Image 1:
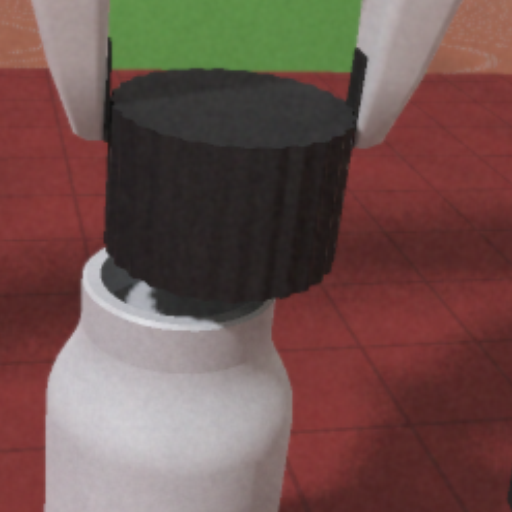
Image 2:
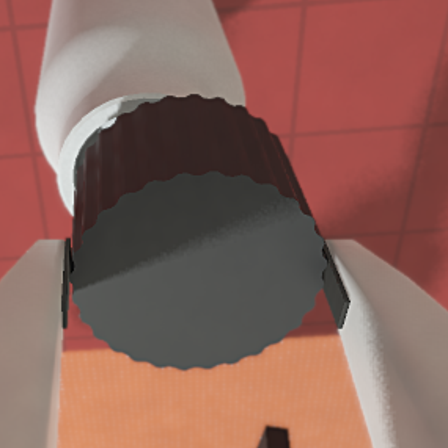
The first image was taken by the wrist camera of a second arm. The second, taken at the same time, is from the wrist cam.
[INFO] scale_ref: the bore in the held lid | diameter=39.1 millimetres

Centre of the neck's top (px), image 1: (179, 275)
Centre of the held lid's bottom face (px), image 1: (218, 245)
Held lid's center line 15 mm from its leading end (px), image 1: (226, 172)
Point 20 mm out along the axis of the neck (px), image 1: (187, 180)
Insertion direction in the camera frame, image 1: [-0.07, 0.89, 0.44]
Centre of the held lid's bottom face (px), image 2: (182, 194)
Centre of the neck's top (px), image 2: (145, 177)
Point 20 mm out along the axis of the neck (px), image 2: (151, 232)
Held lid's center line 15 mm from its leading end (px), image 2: (189, 237)
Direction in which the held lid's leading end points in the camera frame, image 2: [0.00, -0.61, 0.79]
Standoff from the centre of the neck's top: 6.7 mm
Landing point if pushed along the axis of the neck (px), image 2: (179, 177)
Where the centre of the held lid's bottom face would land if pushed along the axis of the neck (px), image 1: (215, 275)
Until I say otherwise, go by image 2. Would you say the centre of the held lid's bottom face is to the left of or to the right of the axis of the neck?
Right
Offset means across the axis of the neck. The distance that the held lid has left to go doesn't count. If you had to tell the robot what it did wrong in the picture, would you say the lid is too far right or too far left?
I'd say it's too far right.
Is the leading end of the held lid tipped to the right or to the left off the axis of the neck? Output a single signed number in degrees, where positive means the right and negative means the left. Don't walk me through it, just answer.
0
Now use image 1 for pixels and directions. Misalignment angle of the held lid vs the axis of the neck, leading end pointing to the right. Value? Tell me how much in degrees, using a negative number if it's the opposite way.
0
